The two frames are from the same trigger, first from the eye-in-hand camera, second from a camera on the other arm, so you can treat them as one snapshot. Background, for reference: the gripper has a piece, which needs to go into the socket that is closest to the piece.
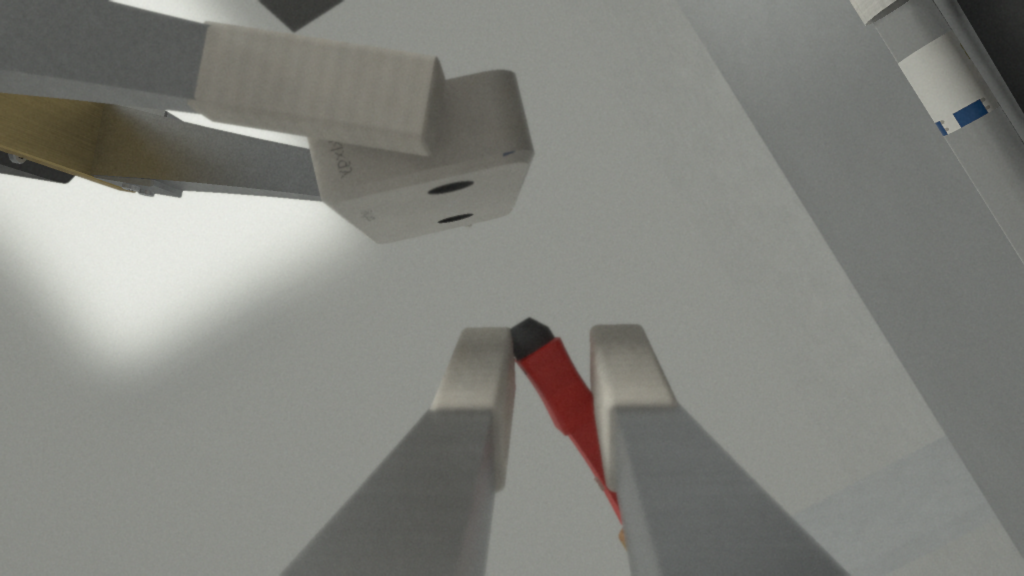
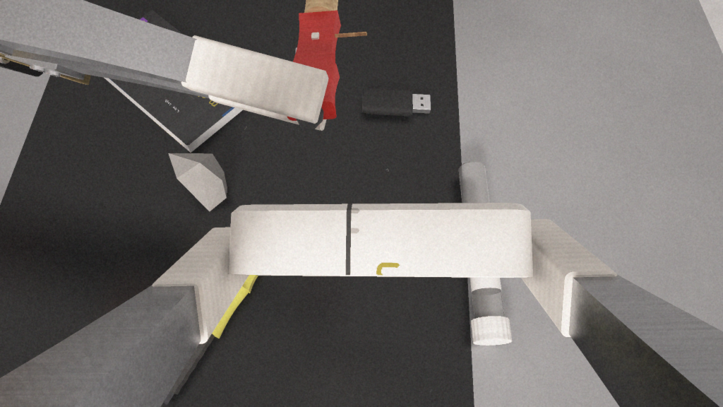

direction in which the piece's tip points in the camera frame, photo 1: [-0.52, -0.85, 0.01]
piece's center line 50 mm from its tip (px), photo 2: (321, 5)

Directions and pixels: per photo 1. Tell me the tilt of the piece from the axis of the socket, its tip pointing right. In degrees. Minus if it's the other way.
-18

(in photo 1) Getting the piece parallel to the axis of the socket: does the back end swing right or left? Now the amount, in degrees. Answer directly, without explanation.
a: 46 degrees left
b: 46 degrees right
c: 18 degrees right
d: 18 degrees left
d
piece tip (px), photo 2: (308, 127)
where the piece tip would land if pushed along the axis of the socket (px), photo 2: (305, 218)

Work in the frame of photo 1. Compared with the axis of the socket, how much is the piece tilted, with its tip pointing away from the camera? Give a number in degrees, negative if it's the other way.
-1
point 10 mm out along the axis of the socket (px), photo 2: (296, 179)
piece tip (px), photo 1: (519, 322)
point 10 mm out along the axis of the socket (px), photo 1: (463, 240)
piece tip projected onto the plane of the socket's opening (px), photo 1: (486, 181)
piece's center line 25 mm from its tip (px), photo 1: (590, 437)
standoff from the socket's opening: 27 mm

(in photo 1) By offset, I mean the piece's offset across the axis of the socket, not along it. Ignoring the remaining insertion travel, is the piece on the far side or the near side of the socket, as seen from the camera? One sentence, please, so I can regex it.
It is on the far side.

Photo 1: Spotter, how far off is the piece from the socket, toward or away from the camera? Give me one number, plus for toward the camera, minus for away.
-2 mm
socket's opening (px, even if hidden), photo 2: (295, 215)

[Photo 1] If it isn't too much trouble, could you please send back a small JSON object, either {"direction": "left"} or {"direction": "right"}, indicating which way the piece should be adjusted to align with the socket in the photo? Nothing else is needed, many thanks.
{"direction": "left"}

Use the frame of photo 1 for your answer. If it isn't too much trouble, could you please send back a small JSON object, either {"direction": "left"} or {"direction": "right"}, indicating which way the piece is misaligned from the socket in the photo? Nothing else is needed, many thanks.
{"direction": "right"}
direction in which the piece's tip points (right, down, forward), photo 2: [-0.04, 0.89, -0.45]
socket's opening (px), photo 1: (450, 187)

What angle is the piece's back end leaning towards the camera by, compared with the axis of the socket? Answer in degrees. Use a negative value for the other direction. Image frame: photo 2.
-18
